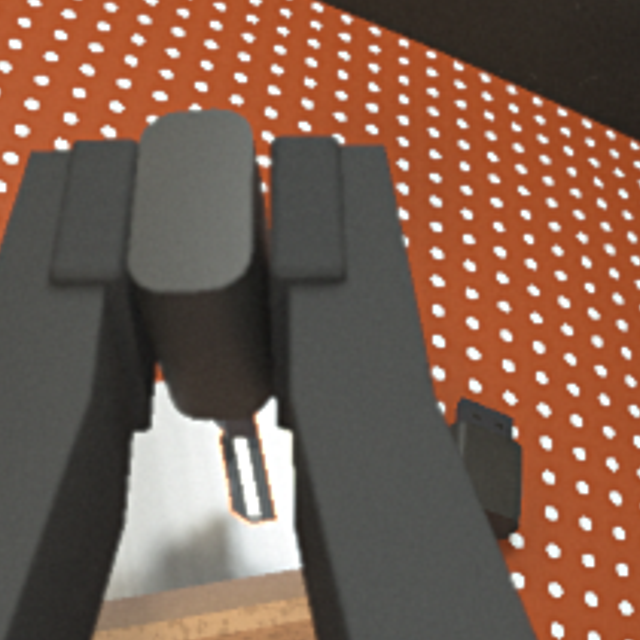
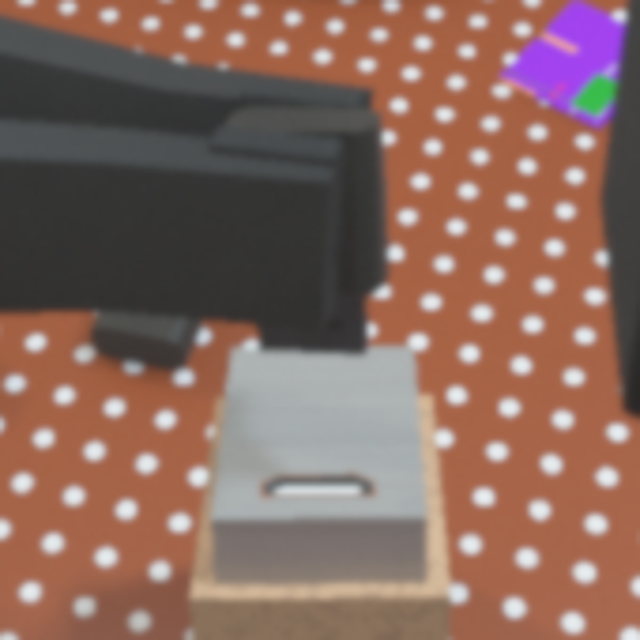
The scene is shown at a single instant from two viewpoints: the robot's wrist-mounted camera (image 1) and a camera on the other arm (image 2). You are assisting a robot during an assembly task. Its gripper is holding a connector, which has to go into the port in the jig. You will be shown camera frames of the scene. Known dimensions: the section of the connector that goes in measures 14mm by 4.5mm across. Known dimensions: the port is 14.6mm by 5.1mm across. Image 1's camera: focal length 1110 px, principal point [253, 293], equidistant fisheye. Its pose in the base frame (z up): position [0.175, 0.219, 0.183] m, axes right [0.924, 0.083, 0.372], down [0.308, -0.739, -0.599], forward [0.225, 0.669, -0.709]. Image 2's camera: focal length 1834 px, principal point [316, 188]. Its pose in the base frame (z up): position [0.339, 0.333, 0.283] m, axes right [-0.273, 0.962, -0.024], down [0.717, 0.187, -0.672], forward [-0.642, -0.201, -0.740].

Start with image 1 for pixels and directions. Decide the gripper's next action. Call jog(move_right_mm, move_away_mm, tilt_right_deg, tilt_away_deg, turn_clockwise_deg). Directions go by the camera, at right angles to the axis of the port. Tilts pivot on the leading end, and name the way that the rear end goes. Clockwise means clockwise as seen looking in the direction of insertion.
jog(-0.2, -0.1, 3, 1, -11)
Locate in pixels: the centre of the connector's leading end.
[235, 379]
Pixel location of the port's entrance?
[245, 469]
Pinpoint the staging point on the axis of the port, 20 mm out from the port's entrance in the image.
[233, 384]
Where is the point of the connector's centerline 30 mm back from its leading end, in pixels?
[193, 199]
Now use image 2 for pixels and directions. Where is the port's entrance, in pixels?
[317, 485]
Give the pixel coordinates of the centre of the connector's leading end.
[315, 346]
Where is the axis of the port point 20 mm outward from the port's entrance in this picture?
[314, 351]
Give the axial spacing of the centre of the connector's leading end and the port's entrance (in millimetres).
20.8 mm
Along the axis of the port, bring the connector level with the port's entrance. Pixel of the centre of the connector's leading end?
[318, 486]
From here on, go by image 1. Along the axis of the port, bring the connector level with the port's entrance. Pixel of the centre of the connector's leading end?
[247, 468]
